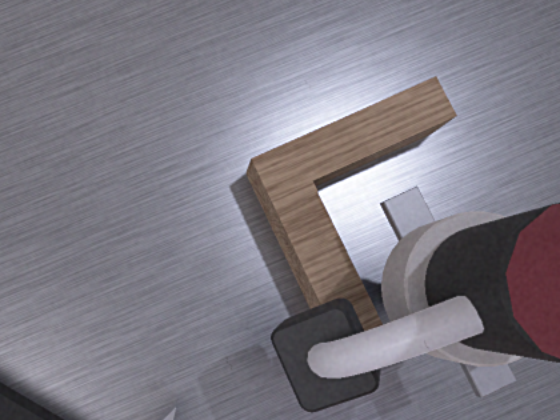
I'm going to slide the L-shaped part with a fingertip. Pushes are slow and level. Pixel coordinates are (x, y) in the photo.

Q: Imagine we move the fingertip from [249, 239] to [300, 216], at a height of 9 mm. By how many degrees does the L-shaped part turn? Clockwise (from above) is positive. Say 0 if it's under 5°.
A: 0

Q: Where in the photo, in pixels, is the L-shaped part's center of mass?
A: [335, 197]
